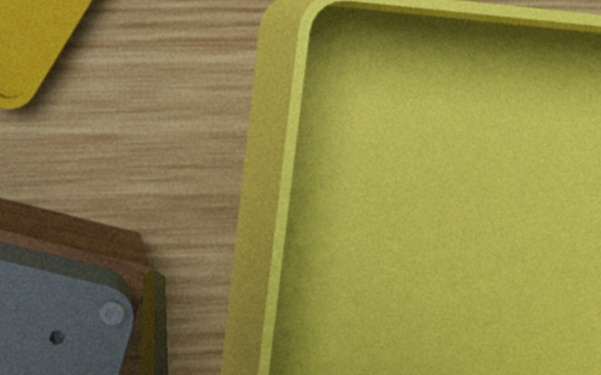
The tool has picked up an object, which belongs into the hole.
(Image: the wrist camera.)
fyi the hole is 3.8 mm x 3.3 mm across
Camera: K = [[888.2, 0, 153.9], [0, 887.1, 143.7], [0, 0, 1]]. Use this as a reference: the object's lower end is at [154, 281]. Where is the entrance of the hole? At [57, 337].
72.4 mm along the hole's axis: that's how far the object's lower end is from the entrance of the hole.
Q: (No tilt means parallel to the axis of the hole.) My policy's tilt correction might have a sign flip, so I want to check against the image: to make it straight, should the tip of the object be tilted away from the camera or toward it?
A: The tip should be tilted away from the camera.
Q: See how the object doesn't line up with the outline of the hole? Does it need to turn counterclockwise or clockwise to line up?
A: clockwise
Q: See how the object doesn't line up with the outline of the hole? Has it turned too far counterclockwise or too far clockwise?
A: counterclockwise
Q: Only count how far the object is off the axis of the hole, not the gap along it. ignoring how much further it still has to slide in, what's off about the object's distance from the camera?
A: it's too close
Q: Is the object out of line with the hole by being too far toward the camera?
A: Yes
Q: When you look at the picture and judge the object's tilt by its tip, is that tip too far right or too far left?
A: The tip is too far right.
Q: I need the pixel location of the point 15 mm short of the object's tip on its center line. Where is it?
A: [154, 326]
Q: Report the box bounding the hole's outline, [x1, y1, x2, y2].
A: [49, 330, 64, 345]
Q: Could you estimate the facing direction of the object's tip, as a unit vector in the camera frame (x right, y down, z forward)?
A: [0.00, -0.23, 0.97]
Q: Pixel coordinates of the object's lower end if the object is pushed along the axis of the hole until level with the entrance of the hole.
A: [126, 184]
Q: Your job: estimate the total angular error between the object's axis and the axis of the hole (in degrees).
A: 7
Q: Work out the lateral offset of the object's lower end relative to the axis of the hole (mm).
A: 38.5
